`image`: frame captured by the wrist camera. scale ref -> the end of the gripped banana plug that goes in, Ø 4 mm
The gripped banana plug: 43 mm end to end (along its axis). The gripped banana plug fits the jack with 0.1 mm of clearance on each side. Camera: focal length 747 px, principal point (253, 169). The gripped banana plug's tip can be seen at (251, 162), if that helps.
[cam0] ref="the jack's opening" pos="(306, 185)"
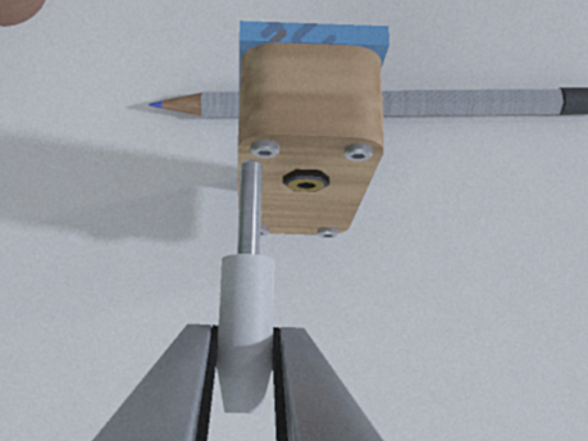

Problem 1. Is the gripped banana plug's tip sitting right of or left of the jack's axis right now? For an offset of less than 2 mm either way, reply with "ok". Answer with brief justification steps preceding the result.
Tip at (251, 162), jack at (306, 185)
Gap along the axis ≈ 6.1 mm
Pushed straight in, it lands at (252, 131)
Its miss has a component of 54.3 px left
Scale that way ≈ 4.97 px/mm
Offset = 54.3 / 4.97 = 10.9 mm
So: left
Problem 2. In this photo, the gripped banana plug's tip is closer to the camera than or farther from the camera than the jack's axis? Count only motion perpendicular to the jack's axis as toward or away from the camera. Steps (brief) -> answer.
Tip at (251, 162), jack at (306, 185)
Gap along the axis ≈ 6.1 mm
Pushed straight in, it lands at (252, 131)
Its miss has a component of 52.9 px closer to the camera
Scale that way ≈ 1.88 px/mm
Offset = 52.9 / 1.88 = 28.1 mm
So: closer
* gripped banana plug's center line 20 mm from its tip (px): (247, 271)
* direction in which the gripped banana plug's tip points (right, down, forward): [0.03, -0.94, 0.33]
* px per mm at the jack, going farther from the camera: 1.6
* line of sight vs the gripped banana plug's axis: 70°
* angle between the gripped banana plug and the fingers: 59°
